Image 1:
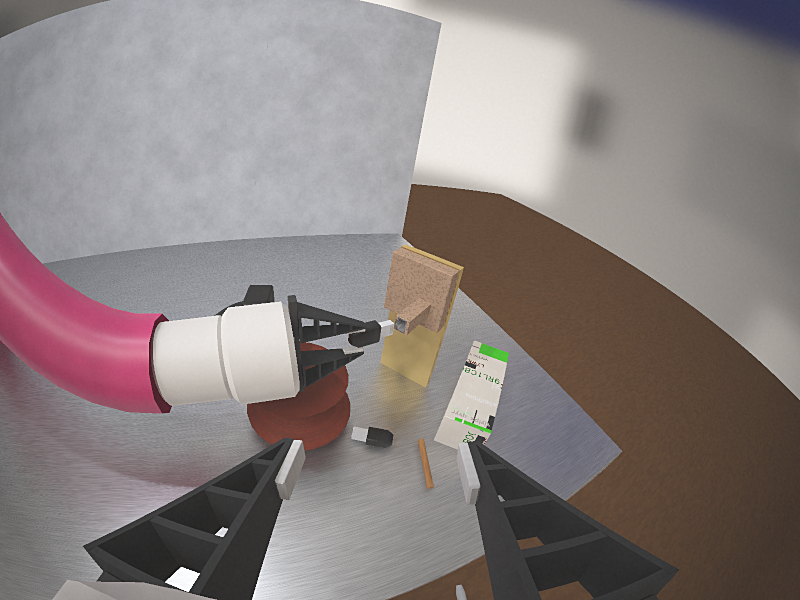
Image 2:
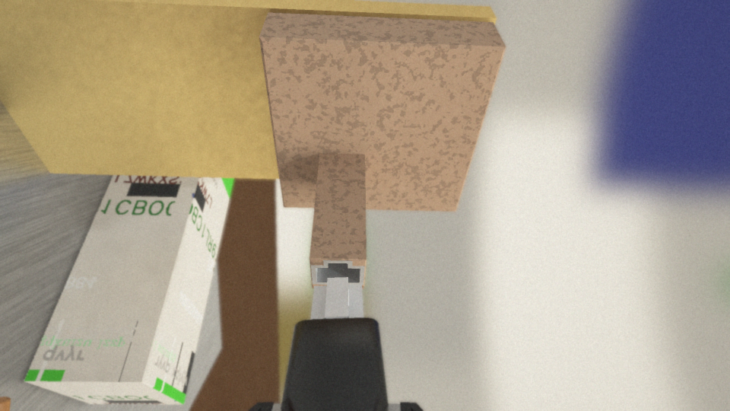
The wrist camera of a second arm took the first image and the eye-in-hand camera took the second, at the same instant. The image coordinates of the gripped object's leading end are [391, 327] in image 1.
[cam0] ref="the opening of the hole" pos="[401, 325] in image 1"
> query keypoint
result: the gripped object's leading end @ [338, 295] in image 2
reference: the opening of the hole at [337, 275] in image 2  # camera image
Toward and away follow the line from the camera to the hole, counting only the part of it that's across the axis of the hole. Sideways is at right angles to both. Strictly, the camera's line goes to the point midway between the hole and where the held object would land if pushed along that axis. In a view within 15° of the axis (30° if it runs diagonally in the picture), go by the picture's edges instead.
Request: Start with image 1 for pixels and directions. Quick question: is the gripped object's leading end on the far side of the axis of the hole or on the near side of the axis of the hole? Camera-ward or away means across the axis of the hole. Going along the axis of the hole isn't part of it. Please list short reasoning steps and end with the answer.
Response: Image 1: tip at [391, 327], hole at [401, 325]
Image 2: tip at [338, 295], hole at [337, 275]
Let g be the gap along the axis, d the offset away from image 1's camera, and s the offset downward in image 1
s ≈ -4.3 mm
In image 1 it looks 7.6 mm out along the axis: 0.67 g + 0.74 d + 0.01 s = 7.6
In image 2 it looks 4.9 mm out along the axis: 0.83 g - 0.28 d + 0.48 s = 4.9
Solving: g = 9.1 mm, d = 2.1 mm
So: far side

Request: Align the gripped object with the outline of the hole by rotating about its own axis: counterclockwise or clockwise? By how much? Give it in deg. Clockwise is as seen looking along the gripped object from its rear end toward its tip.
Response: 3° clockwise

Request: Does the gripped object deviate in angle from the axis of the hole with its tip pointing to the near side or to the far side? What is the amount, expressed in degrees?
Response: 11° to the near side

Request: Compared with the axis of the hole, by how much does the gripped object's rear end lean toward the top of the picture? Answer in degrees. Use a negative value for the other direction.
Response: +20

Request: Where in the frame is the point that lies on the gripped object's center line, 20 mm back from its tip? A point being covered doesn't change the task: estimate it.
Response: [372, 332]

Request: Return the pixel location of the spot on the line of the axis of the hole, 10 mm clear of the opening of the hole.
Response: [395, 330]

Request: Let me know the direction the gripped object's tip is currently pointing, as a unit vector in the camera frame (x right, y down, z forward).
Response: [0.80, -0.18, 0.57]

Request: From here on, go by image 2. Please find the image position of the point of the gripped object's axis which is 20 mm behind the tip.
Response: [337, 355]

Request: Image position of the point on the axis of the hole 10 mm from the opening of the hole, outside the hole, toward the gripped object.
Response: [336, 308]

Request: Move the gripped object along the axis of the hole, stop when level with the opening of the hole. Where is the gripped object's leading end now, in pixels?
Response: [339, 265]

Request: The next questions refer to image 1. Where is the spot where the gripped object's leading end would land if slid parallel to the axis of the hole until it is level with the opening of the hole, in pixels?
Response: [397, 322]

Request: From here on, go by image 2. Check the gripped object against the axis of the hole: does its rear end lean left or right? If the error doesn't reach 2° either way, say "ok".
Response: ok
